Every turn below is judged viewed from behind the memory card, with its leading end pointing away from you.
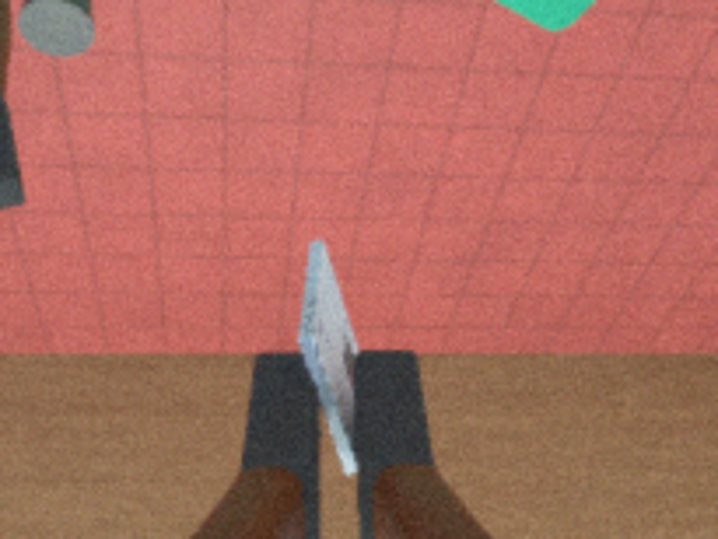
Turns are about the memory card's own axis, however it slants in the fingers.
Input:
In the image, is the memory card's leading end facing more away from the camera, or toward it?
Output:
Away
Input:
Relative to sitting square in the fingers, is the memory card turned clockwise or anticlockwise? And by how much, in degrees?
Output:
15° anticlockwise
